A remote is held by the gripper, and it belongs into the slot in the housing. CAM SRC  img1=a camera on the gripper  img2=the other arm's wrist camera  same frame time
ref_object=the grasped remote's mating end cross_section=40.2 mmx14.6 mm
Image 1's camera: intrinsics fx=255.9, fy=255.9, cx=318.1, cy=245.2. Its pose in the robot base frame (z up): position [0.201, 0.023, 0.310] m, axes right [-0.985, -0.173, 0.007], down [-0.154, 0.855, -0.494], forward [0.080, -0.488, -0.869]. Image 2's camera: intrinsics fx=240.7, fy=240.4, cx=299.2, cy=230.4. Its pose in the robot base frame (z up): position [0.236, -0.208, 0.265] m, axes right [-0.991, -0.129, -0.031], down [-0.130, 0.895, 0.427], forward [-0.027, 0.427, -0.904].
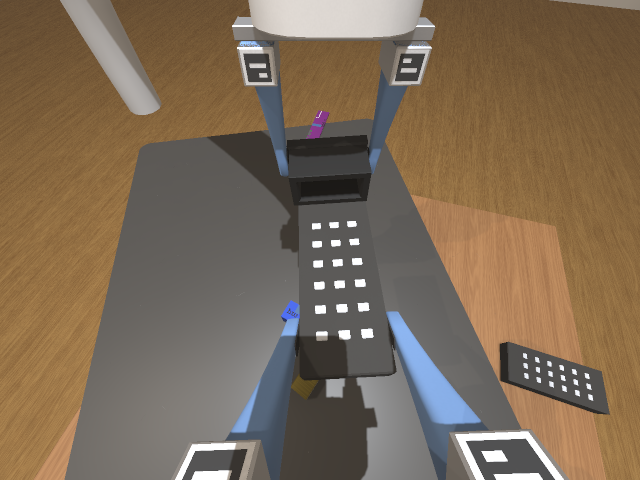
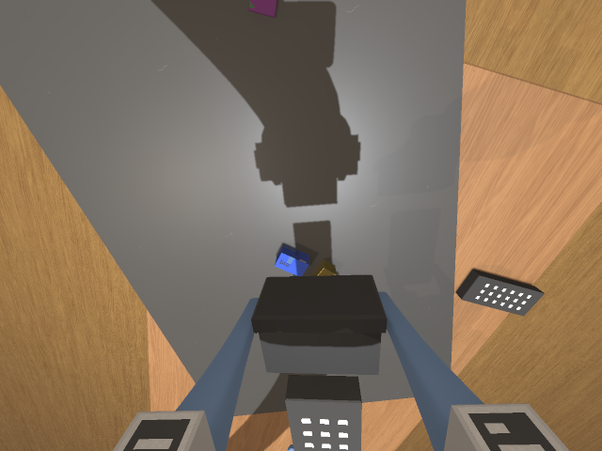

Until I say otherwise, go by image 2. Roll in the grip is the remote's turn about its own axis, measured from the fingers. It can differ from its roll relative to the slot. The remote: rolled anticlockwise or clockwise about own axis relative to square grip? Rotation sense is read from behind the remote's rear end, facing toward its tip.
clockwise
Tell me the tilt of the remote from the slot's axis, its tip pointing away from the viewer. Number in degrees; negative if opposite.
0
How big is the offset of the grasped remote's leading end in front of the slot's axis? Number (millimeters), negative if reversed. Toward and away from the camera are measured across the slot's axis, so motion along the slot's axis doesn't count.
5.7
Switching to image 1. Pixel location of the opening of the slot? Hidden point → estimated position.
(330, 190)
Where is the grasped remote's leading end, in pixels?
(331, 210)
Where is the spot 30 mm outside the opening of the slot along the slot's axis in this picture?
(333, 225)
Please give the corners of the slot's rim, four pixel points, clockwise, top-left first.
(298, 183), (362, 179), (359, 196), (300, 200)
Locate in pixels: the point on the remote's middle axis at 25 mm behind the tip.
(335, 244)
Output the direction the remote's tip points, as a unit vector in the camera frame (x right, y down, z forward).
[-0.05, -0.85, 0.52]
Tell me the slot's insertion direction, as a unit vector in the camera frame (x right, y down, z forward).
[-0.04, -0.85, 0.52]
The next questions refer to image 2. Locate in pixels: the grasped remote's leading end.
(322, 387)
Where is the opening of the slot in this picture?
(321, 349)
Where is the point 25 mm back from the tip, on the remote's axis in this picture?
(324, 415)
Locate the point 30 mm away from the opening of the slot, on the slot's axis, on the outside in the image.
(323, 386)
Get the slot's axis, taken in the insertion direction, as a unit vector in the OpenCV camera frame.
[-0.09, -0.91, -0.40]
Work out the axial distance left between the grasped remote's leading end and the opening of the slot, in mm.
22.1
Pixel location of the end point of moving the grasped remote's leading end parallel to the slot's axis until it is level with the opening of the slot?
(320, 359)
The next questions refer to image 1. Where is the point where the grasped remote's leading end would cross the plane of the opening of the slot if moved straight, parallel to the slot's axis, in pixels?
(329, 184)
